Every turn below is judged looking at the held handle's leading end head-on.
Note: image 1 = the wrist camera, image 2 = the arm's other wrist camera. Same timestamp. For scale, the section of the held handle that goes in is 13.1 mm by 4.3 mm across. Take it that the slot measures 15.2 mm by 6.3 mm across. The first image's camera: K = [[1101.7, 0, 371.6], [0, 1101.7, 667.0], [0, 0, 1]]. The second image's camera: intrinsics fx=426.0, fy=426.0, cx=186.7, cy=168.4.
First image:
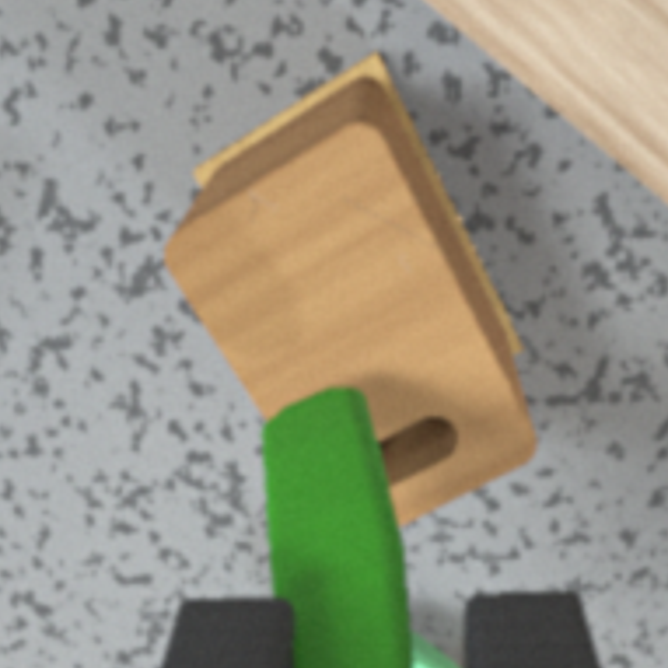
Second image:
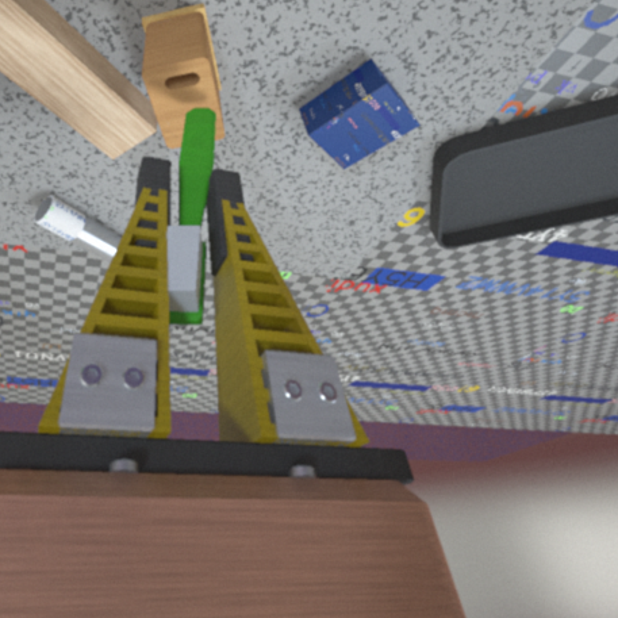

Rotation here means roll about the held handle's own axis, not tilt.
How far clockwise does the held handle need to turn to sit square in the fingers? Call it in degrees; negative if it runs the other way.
-20.1
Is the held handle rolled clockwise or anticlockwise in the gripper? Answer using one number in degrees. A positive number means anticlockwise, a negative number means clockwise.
-20.1
